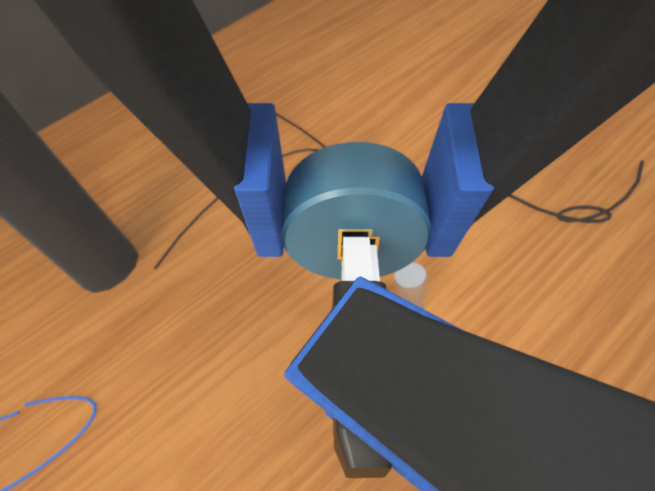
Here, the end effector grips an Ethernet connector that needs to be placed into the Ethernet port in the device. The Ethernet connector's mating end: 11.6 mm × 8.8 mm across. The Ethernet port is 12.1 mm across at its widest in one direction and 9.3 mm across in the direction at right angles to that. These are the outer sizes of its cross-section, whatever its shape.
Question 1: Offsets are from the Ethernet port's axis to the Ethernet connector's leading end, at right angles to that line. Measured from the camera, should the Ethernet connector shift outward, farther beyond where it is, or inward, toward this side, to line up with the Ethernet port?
Outward
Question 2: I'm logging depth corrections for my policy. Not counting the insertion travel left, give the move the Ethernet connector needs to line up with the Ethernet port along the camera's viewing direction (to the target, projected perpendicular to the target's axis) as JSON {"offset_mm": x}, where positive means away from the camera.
{"offset_mm": 1.7}
